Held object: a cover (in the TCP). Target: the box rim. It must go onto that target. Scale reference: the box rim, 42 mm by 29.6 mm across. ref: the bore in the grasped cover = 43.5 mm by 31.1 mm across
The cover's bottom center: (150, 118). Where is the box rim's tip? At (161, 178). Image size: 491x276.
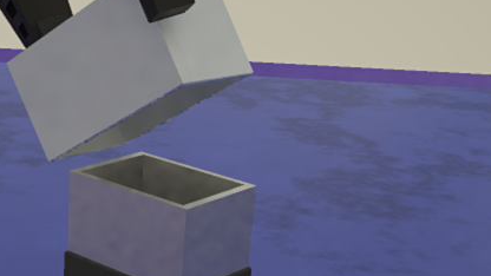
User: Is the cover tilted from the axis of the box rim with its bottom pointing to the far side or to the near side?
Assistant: Near side

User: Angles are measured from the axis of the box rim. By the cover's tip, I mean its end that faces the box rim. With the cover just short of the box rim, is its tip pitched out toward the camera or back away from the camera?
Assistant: Out toward the camera

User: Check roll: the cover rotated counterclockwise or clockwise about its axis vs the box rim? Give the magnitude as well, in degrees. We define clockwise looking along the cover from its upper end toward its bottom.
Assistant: 9 deg counterclockwise

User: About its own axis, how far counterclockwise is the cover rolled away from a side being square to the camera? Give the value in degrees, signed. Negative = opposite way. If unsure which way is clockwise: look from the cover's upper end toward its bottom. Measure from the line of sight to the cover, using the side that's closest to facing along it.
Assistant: -33

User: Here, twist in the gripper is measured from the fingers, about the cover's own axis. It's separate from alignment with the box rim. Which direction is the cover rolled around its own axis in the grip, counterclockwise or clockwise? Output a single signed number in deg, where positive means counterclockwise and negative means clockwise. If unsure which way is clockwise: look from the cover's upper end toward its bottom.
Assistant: 28

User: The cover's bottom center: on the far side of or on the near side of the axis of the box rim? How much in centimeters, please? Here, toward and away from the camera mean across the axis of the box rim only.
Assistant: 0.1 cm to the far side

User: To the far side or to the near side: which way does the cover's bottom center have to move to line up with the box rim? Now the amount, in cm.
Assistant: 0.1 cm to the near side

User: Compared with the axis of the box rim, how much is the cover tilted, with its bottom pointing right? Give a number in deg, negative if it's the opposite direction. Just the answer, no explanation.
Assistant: 26

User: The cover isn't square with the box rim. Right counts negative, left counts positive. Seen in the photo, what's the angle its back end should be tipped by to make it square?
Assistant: -26°

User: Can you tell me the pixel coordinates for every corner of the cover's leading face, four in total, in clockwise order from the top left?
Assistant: (49, 162), (183, 84), (253, 73), (125, 145)

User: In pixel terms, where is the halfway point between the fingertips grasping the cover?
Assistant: (123, 63)

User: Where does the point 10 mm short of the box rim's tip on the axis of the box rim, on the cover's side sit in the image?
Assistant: (163, 142)

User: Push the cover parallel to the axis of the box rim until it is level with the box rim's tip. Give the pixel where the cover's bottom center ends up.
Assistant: (147, 175)

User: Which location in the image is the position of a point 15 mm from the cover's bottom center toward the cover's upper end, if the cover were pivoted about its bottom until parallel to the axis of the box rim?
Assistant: (153, 61)
